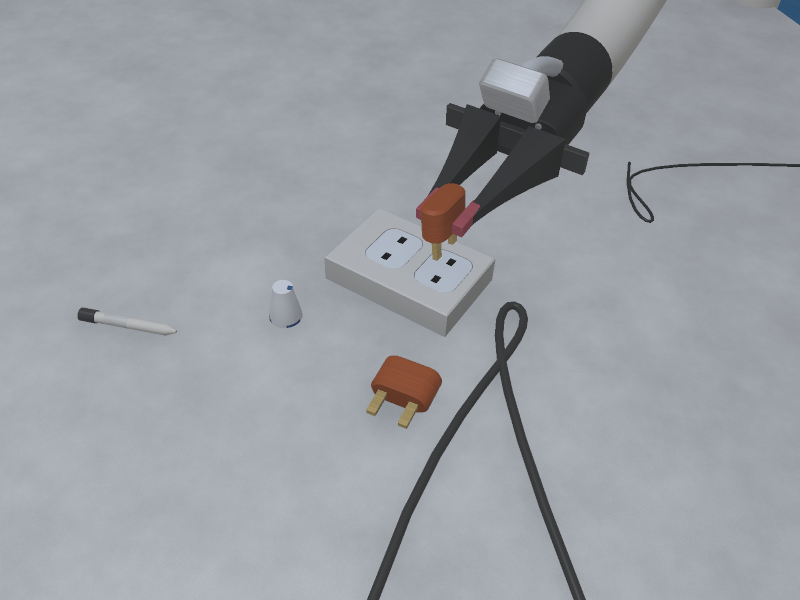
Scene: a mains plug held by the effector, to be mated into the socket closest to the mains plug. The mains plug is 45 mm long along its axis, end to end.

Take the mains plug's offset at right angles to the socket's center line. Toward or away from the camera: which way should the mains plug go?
Toward the camera

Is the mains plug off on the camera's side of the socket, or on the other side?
the other side

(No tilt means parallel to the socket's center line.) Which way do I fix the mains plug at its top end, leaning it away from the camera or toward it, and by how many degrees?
Toward the camera, 5°

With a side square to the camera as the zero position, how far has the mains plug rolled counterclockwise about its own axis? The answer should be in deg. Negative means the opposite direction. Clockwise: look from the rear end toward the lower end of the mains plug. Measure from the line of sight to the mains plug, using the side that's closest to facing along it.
-32

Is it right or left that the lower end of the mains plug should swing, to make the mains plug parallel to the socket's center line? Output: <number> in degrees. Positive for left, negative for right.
6
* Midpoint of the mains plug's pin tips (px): (445, 250)
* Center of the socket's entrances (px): (443, 270)
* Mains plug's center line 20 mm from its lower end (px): (444, 227)
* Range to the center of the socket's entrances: 54.3 cm
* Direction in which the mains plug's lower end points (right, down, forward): [0.08, 0.76, 0.65]
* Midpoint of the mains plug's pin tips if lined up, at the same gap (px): (445, 252)
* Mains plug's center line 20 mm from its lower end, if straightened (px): (447, 229)
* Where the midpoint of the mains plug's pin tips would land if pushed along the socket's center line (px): (443, 267)
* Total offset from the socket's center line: 3 mm
